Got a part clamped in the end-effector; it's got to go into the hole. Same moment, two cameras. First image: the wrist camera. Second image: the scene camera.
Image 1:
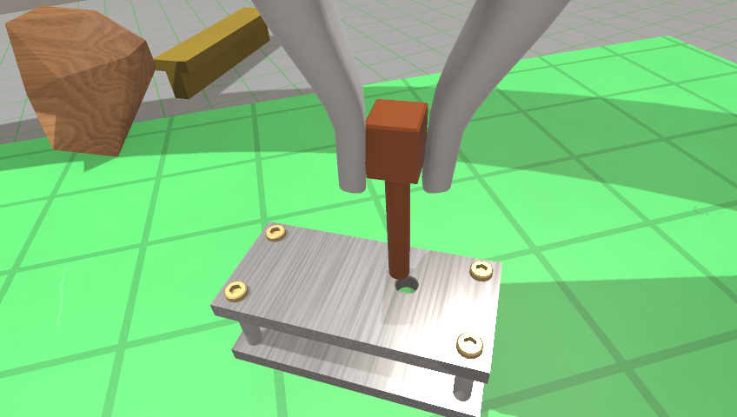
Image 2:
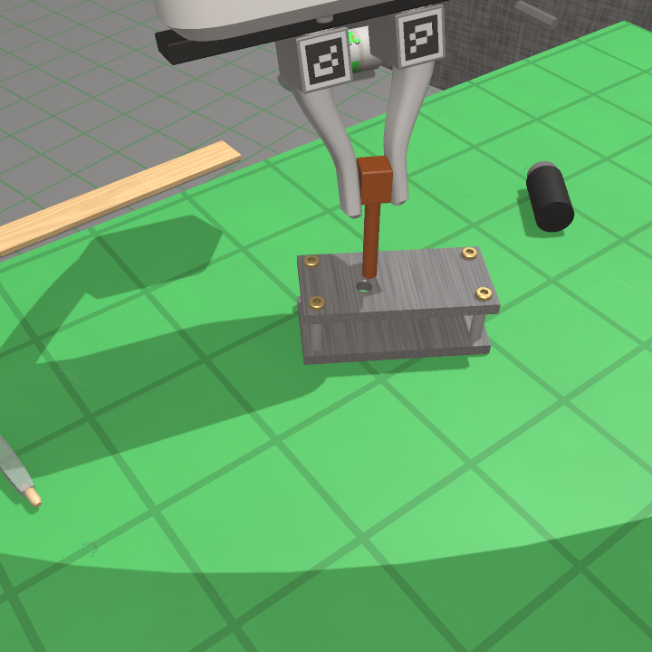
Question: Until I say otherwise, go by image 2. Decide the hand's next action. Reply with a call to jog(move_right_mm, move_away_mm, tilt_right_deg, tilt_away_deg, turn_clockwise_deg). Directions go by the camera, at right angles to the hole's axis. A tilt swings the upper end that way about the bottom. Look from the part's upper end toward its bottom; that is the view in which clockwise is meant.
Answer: jog(-1.8, -0.8, 1, -2, 0)
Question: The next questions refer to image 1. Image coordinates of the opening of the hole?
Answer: (406, 284)
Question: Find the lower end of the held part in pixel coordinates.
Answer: (399, 272)
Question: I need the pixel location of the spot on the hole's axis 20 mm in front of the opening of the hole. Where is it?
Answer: (406, 233)
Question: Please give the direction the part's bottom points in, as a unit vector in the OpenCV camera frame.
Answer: [0.06, 0.73, 0.68]
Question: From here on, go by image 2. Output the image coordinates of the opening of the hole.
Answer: (364, 285)
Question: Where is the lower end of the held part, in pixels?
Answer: (369, 275)
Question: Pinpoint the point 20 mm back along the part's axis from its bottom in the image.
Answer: (371, 233)
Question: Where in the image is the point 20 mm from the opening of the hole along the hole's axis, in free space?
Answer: (366, 246)
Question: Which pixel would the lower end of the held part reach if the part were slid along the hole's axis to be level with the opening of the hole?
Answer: (368, 284)
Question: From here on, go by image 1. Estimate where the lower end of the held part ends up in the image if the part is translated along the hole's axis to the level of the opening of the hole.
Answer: (399, 284)
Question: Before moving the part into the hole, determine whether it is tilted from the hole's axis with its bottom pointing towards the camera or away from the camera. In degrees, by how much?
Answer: 3° away
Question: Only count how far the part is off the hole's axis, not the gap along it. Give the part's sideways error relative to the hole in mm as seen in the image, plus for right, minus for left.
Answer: -2.0 mm
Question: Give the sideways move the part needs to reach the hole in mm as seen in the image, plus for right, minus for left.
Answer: +2.0 mm
